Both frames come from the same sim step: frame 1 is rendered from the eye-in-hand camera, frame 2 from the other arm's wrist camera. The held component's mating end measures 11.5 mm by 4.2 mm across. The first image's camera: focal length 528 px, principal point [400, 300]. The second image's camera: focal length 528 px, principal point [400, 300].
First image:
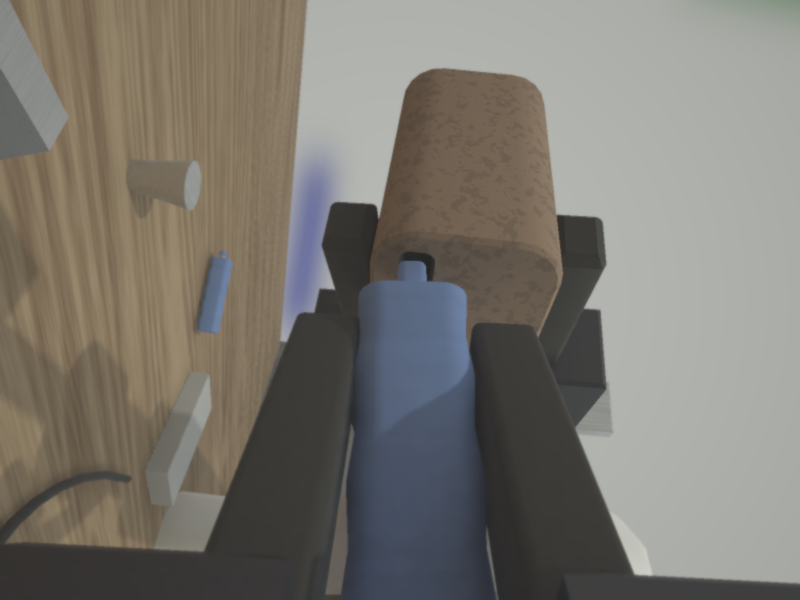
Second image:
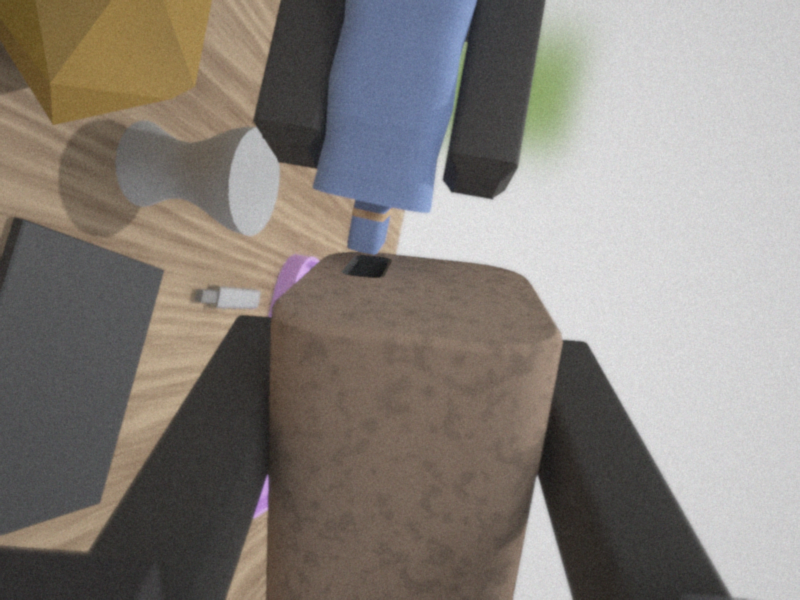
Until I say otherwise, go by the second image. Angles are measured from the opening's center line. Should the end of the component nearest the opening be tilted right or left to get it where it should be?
right
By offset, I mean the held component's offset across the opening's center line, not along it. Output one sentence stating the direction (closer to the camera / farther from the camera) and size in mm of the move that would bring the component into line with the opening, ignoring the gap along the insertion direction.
Move it 2 mm closer to the camera.
